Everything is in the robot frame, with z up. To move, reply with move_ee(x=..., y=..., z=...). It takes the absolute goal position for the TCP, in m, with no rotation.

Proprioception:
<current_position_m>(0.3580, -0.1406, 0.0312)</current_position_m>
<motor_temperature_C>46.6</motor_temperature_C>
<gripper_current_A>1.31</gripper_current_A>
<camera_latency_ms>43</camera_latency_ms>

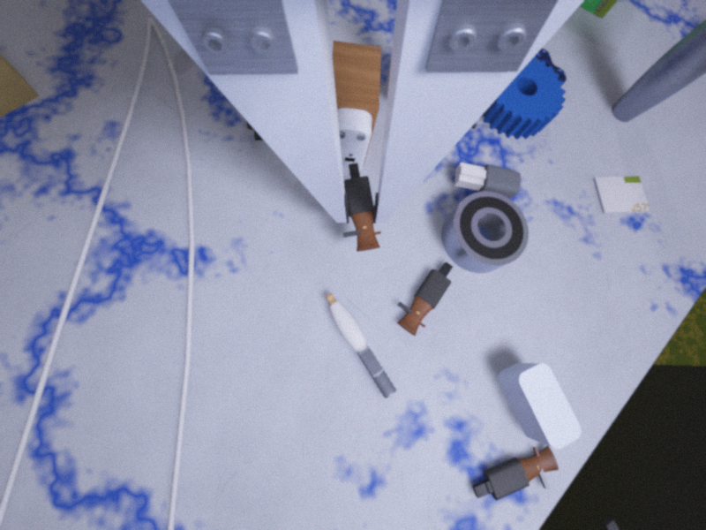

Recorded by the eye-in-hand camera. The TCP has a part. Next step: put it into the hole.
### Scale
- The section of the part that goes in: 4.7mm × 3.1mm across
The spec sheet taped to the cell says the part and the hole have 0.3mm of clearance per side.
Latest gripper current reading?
1.31 A
